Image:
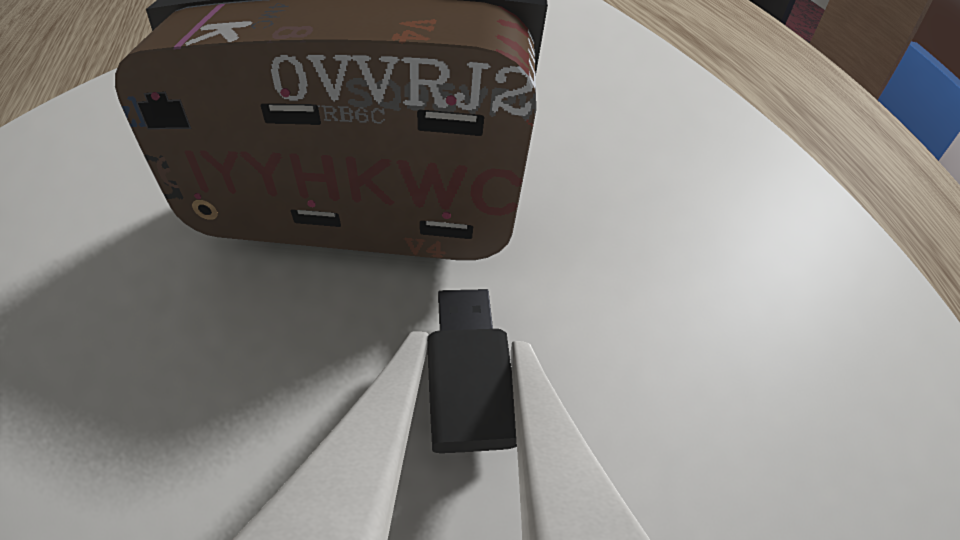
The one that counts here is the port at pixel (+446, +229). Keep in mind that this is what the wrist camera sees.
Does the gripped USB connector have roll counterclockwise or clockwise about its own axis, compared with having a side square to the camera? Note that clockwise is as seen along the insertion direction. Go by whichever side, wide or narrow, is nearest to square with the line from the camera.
clockwise

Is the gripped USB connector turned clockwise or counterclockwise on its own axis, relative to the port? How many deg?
0 degrees

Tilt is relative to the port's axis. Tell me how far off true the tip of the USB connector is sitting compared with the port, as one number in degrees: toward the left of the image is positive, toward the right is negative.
9°

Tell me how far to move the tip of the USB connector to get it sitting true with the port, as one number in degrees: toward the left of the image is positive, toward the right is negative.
-9°

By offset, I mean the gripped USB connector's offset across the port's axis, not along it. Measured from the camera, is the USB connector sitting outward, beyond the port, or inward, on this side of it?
Outward

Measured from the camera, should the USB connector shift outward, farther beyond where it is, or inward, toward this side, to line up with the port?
Inward

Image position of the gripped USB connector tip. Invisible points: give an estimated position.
(463, 294)

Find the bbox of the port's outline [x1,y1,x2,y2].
[419, 220, 473, 239]

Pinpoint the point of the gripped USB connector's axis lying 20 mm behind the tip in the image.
(469, 369)

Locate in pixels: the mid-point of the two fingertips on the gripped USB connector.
(469, 343)

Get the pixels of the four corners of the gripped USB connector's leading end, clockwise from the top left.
(438, 289), (488, 288), (487, 298), (438, 300)

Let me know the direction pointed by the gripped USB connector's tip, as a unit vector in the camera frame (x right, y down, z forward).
[-0.09, -0.80, 0.59]

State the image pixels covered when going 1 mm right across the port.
4.2

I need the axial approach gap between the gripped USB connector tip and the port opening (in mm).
10.4

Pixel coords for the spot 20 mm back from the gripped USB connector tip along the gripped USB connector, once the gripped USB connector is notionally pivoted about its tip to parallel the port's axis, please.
(455, 370)

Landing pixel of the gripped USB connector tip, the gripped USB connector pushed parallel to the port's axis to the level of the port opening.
(466, 260)
